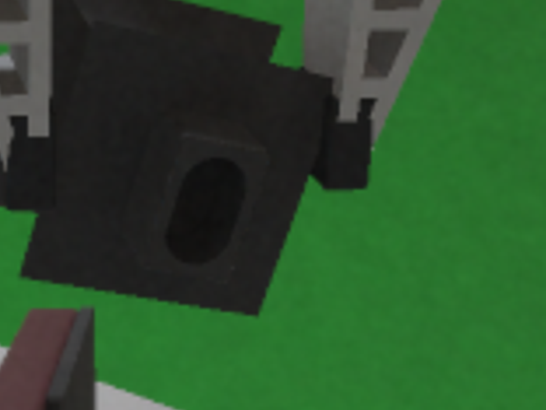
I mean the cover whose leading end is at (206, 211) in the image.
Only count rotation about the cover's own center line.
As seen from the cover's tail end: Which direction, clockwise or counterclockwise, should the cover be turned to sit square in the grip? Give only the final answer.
clockwise
